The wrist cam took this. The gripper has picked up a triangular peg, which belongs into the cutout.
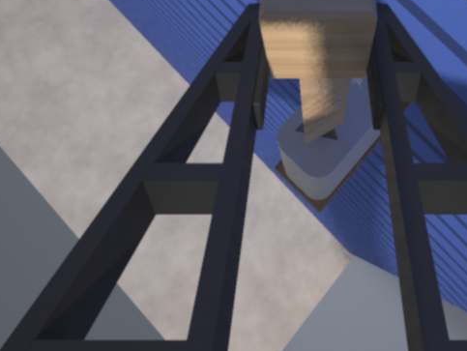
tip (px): [318, 123]
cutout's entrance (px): [318, 123]
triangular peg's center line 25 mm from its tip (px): [318, 99]
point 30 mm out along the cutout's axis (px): [319, 95]
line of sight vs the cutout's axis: 18°
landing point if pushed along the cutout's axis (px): [318, 129]
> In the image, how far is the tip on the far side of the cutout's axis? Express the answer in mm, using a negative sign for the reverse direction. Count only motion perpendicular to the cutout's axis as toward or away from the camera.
-2.4
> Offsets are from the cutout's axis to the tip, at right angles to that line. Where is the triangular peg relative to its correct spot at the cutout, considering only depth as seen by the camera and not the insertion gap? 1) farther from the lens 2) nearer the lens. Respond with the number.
2
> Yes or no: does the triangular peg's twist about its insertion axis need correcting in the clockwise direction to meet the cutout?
Yes
